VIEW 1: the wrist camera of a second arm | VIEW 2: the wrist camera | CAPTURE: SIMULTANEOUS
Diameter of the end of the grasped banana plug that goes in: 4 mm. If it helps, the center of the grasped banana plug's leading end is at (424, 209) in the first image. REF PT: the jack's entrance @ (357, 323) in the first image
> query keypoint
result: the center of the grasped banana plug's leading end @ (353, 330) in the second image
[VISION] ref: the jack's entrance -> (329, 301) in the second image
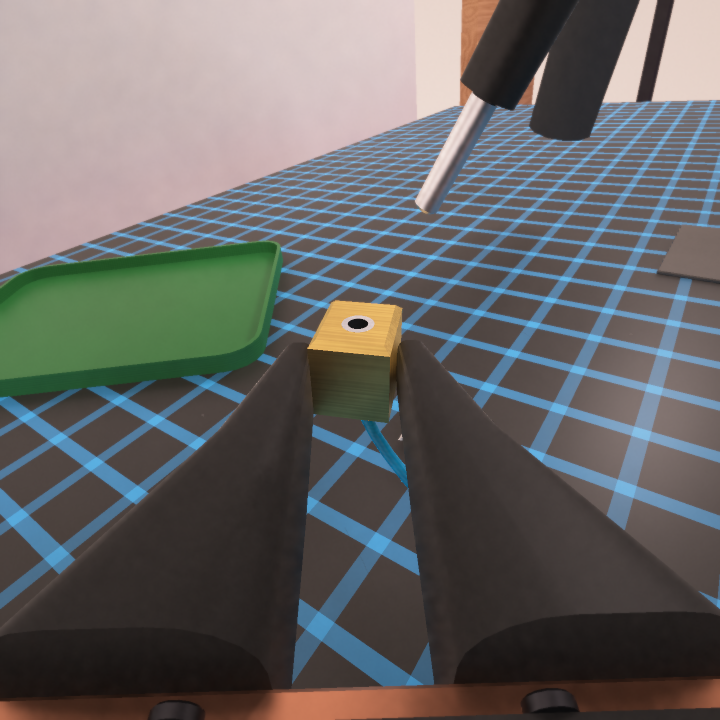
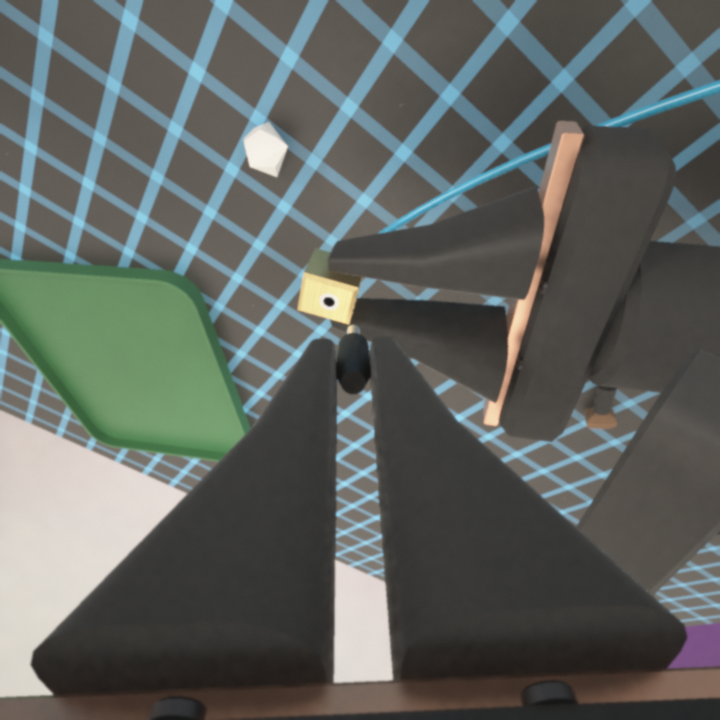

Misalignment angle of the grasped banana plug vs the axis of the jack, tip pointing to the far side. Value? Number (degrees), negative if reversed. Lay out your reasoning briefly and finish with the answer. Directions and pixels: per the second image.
Tip at (353, 330)
30 mm back along its center line: (353, 361)
If it were straight, that would be at (333, 400)
The difference has a component of 35.3 px to the near side
At about 2.77 px/mm, that's 35.3 / 2.77 = 12.7 mm
Its tail end leans asin(12.7 / 30) = 25° that way, so its tip points to the far side
So: 25
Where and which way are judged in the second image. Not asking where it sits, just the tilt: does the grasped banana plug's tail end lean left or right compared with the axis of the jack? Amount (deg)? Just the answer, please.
2 degrees right
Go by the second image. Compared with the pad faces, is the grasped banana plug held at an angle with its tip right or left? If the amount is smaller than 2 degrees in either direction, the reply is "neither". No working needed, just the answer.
neither
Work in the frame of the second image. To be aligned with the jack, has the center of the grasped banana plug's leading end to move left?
Yes
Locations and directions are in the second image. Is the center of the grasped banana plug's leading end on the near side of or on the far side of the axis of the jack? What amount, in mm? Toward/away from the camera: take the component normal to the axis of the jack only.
14.7 mm to the near side
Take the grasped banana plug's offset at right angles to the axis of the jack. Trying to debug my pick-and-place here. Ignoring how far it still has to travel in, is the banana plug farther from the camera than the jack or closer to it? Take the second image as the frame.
Closer
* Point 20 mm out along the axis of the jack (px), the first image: (355, 236)
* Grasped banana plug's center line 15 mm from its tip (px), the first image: (475, 116)
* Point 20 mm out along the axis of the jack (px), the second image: (316, 334)
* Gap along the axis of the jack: 29.7 mm
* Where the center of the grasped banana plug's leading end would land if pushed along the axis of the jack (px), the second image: (368, 280)
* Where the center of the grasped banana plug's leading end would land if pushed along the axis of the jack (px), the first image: (415, 360)
